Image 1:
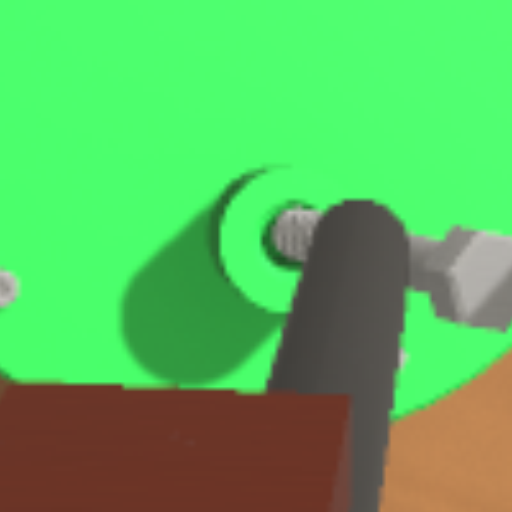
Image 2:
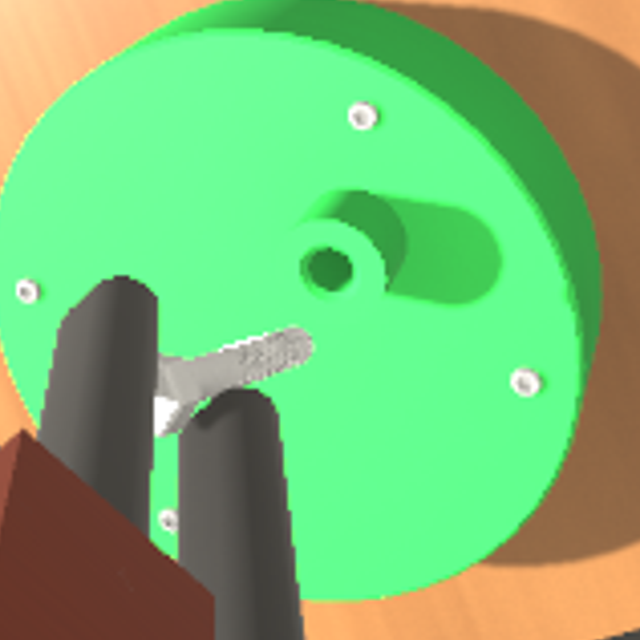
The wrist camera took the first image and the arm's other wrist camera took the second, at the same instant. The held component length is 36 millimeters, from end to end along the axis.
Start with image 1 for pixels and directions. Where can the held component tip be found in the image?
(295, 232)

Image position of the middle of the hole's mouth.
(293, 241)

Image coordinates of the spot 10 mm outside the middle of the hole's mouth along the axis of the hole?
(307, 246)

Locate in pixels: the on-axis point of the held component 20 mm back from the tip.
(396, 258)

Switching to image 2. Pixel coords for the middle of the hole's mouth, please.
(329, 273)

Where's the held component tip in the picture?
(296, 345)

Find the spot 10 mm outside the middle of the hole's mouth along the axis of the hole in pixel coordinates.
(308, 304)

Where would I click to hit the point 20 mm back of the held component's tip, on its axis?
(219, 372)

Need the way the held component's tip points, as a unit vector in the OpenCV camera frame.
[0.53, 0.01, 0.85]

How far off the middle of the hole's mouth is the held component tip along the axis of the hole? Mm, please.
16.3 mm

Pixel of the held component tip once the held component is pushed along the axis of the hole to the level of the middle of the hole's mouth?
(332, 292)

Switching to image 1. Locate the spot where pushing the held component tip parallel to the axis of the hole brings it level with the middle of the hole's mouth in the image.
(272, 225)

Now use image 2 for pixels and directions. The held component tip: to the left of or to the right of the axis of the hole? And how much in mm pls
right, 0.5 mm

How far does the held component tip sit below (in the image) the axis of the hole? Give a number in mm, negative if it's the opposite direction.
+2.7

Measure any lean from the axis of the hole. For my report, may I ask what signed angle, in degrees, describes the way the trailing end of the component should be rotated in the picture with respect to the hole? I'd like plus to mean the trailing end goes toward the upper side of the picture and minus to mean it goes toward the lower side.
-15°

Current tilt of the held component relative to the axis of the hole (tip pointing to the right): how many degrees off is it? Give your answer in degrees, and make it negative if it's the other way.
+10

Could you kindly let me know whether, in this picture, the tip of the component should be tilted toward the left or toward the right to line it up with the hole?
The tip should be tilted toward the left.

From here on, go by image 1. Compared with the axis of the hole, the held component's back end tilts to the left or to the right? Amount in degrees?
right, 18 degrees

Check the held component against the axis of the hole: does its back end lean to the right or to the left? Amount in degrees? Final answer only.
right, 18 degrees
